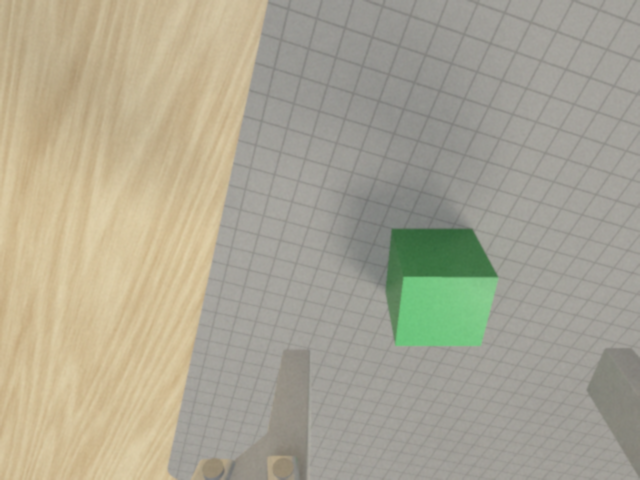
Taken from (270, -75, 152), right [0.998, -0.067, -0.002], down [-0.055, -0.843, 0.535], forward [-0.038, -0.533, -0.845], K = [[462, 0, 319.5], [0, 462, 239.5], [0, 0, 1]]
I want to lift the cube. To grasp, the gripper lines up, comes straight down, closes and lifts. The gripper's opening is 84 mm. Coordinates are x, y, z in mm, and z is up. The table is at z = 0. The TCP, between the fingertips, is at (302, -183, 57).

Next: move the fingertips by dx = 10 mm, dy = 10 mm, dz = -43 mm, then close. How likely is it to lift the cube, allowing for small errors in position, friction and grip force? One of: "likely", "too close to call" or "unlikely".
likely

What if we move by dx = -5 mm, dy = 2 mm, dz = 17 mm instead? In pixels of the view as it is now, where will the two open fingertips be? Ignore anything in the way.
(291, 417) and (611, 416)
